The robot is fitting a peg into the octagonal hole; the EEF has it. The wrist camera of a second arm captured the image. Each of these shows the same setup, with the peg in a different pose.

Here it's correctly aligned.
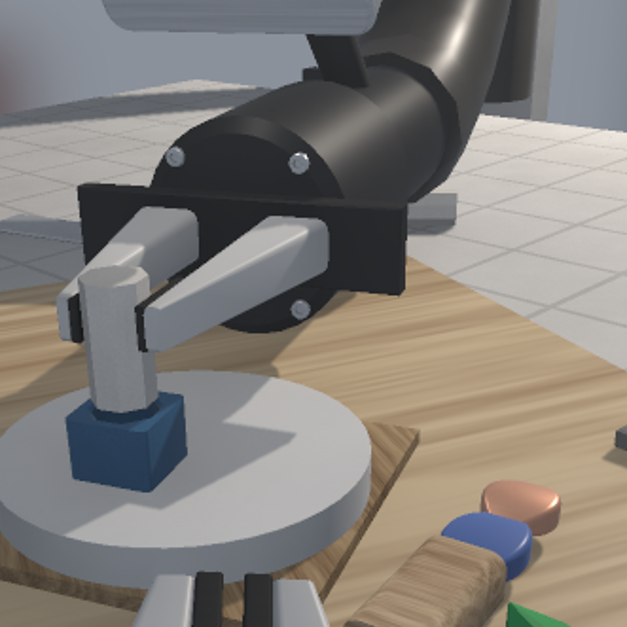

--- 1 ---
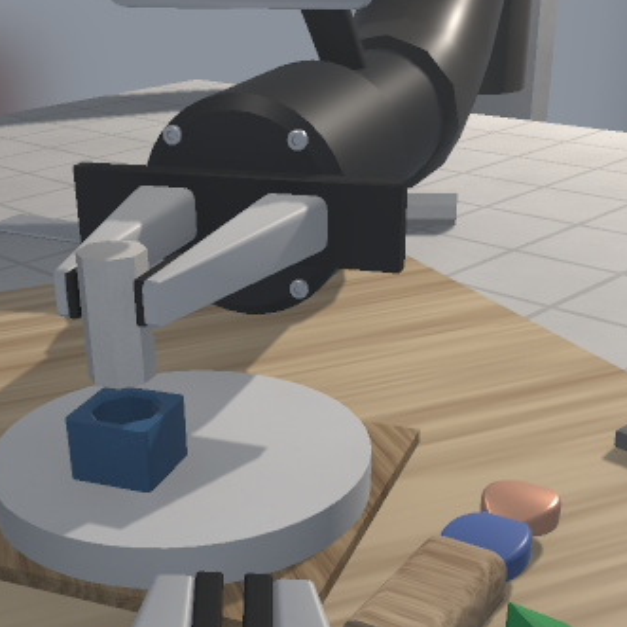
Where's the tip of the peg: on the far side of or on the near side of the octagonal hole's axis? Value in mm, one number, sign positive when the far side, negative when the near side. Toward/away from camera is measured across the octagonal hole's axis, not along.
0
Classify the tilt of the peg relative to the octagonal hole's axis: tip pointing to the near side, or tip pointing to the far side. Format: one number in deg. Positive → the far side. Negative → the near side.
0
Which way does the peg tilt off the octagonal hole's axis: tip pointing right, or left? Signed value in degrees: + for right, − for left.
0

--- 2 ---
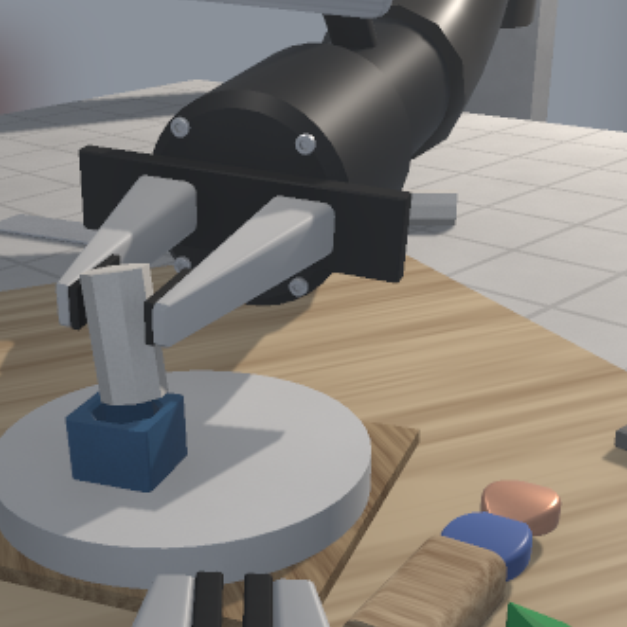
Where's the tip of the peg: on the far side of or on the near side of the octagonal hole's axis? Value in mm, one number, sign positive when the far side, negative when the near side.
-1
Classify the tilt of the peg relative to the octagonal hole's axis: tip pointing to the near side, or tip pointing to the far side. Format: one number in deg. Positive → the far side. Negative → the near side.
-11
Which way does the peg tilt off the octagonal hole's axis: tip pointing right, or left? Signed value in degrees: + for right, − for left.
4

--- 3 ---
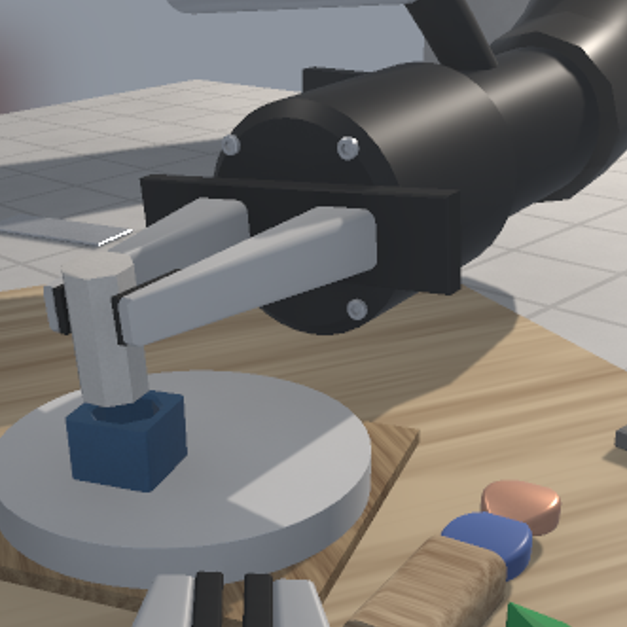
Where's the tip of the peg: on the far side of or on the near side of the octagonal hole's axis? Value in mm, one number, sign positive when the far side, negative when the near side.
-8
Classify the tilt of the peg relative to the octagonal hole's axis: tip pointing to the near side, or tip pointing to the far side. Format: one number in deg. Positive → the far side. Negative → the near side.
3
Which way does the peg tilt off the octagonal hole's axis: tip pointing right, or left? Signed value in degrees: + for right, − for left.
2

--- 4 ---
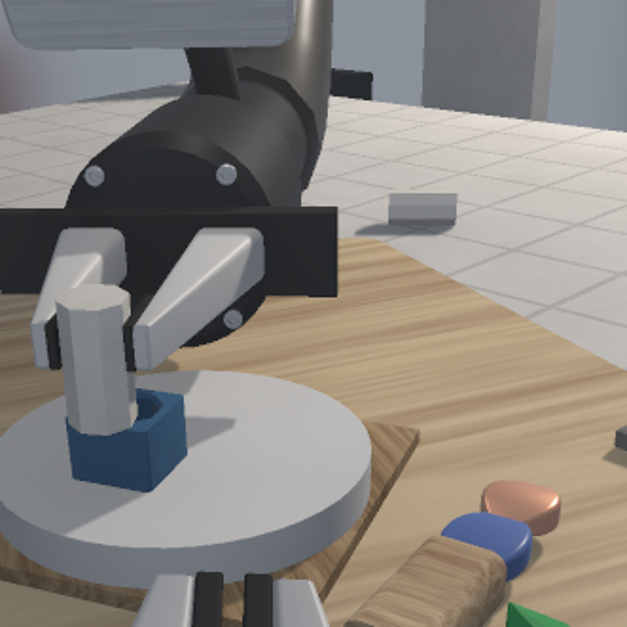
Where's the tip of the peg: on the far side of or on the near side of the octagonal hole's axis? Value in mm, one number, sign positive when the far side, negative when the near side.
-7
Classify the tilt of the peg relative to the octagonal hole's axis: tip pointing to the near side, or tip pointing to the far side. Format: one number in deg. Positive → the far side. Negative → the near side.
3
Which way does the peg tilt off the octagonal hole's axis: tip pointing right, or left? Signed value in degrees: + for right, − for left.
-1

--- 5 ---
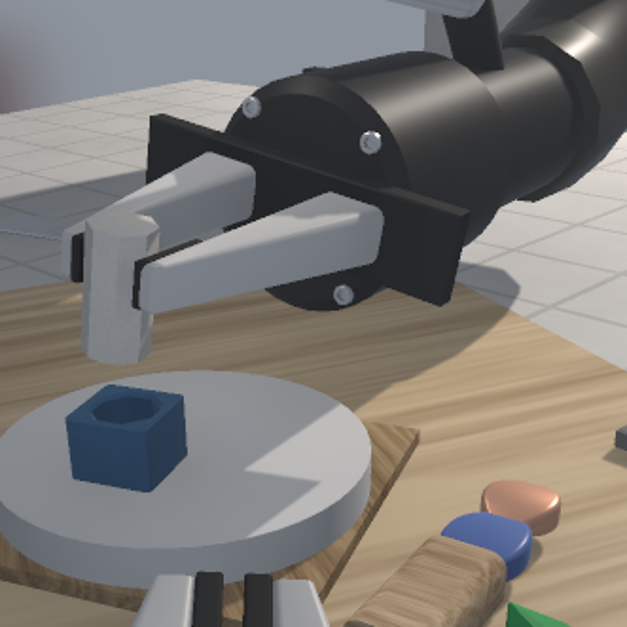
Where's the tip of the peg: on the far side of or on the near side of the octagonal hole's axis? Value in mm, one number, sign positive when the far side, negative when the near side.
-2
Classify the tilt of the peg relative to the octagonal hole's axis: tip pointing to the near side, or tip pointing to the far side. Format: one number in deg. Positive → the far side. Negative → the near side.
6
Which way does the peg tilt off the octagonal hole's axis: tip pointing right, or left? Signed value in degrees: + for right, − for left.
-8

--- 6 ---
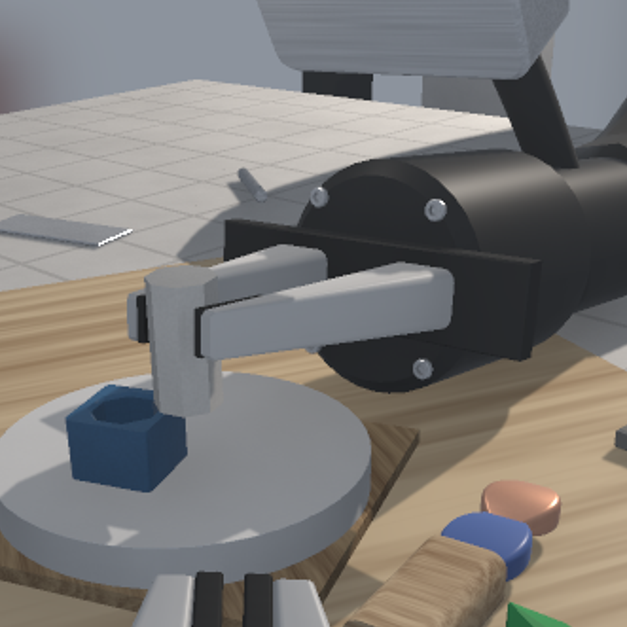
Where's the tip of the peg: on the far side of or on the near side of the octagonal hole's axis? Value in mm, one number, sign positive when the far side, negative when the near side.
-8
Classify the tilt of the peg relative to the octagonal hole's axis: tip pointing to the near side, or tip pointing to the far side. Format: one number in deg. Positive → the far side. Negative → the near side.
0
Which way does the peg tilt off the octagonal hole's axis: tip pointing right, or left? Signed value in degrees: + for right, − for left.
0

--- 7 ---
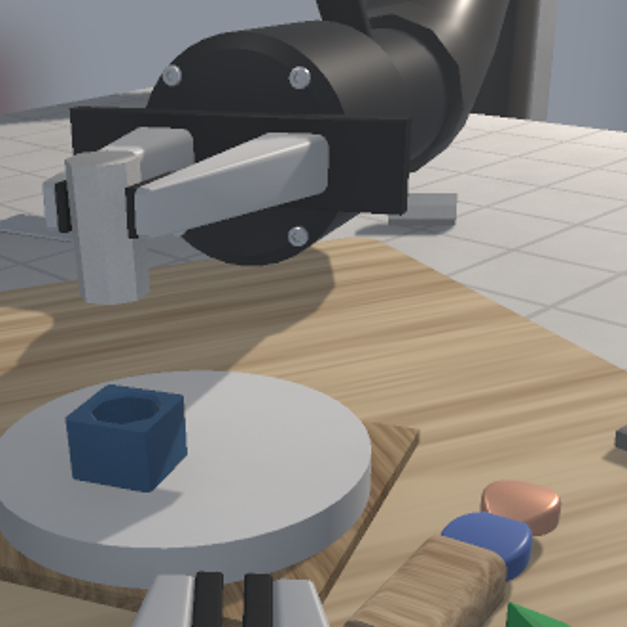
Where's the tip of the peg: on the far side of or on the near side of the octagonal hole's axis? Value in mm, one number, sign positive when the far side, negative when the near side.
0
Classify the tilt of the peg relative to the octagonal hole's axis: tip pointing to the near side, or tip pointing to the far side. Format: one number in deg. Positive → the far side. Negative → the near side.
0
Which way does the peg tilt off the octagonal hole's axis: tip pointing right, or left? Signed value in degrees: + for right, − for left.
0
